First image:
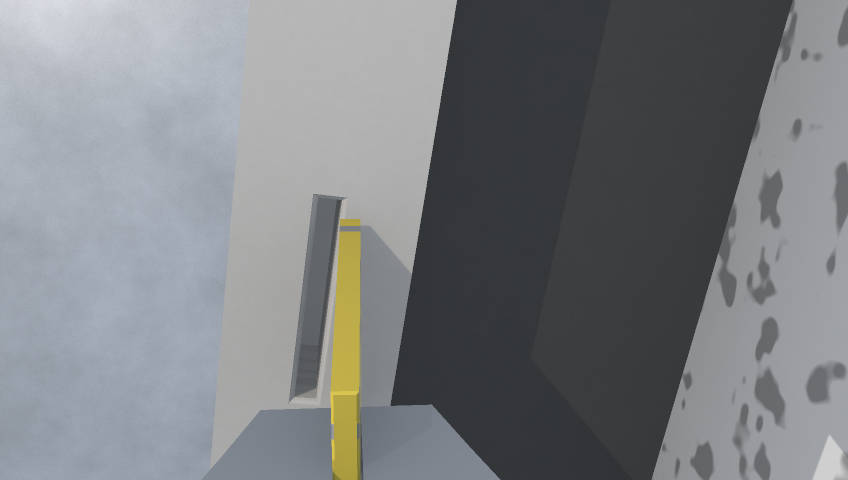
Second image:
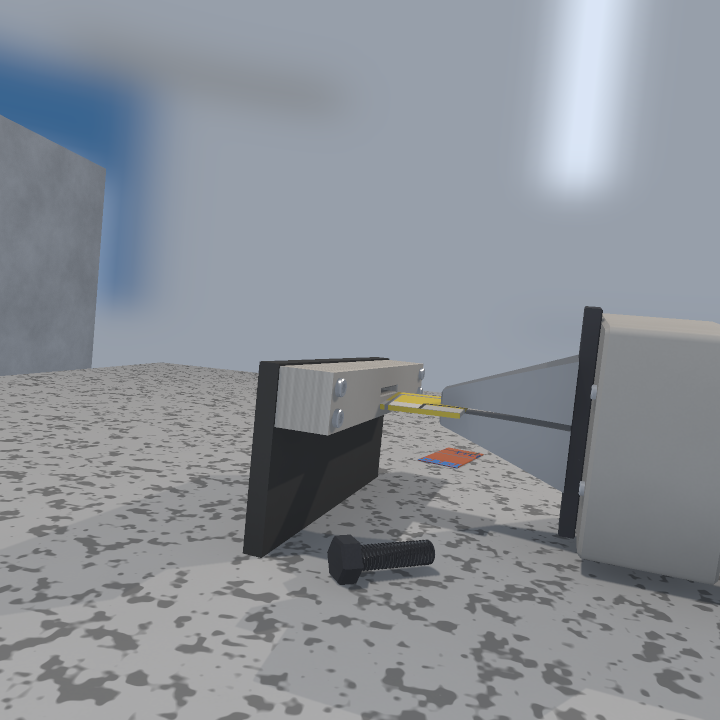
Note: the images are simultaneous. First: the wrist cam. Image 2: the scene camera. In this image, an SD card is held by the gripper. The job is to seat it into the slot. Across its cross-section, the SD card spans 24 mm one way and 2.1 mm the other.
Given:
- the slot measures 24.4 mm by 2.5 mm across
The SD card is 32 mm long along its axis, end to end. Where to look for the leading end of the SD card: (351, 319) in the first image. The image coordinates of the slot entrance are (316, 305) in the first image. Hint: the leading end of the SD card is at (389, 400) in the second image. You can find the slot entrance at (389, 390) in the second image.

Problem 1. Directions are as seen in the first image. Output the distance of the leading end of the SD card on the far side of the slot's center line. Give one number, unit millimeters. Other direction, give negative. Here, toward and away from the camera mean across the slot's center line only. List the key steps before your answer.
The first image: leading end at (351, 319), slot at (316, 305)
The second image: leading end at (389, 400), slot at (389, 390)
Let g be the gap along the axis, d the offset away from the first image's camera, and s the offset to the right in the first image
s ≈ 3.8 mm
In the first image it looks 1.4 mm out along the axis: 0.45 g + 0.89 d - 0.04 s = 1.4
In the second image it looks 0.3 mm out along the axis: 0.96 g - 0.26 d + 0.05 s = 0.3
Solving: g = 0.5 mm, d = 1.5 mm
Answer: 1.5
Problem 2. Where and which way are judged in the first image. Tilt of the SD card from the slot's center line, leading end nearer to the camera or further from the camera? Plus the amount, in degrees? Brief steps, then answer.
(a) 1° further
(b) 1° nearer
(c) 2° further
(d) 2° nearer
If it were straight, the SD card would be seen about 28° from end-on
It's seen about 30° from end-on
Its tail end leans 30 - 28 = 2° further from the camera, so its leading end points nearer to the camera
Answer: d
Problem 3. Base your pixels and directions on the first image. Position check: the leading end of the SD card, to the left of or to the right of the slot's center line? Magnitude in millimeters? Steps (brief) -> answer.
Leading end at (351, 319), slot at (316, 305)
Gap along the axis ≈ 0.5 mm
Pushed straight in, it lands at (351, 316)
Its miss has a component of 34.7 px to the right
Scale that way ≈ 9.22 px/mm
Offset = 34.7 / 9.22 = 3.8 mm
Answer: 3.8 mm right
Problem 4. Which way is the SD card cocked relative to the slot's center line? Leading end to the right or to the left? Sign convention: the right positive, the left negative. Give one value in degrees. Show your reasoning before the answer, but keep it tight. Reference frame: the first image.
Leading end at (351, 319)
20 mm back along its center line: (349, 429)
If it were straight, that would be at (354, 423)
The difference has a component of 5.4 px to the left
At about 11.18 px/mm, that's 5.4 / 11.18 = 0.5 mm
Its tail end leans asin(0.5 / 20) = 1° that way, so its leading end points to the right
Answer: 1
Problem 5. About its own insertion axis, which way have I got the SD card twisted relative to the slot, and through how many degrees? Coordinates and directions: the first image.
Counterclockwise, through 8 degrees.
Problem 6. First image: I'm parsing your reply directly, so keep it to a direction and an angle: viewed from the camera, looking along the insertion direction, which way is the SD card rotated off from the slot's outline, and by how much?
counterclockwise 8°
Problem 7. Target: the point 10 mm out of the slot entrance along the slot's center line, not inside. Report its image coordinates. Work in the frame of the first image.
(314, 351)
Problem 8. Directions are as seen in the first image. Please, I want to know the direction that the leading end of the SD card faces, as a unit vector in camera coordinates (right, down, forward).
[-0.06, -0.41, 0.91]
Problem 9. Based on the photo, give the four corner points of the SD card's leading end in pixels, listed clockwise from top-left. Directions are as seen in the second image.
(379, 403), (397, 391), (397, 396), (379, 409)
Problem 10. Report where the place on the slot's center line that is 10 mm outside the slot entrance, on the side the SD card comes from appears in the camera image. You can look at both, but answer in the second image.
(412, 393)
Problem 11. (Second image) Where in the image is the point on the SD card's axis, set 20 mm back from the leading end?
(436, 405)
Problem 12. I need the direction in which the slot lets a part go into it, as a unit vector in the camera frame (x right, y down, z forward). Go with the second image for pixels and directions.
[-0.94, -0.11, 0.32]
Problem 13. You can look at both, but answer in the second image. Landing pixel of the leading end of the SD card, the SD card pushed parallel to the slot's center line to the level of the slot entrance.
(387, 399)
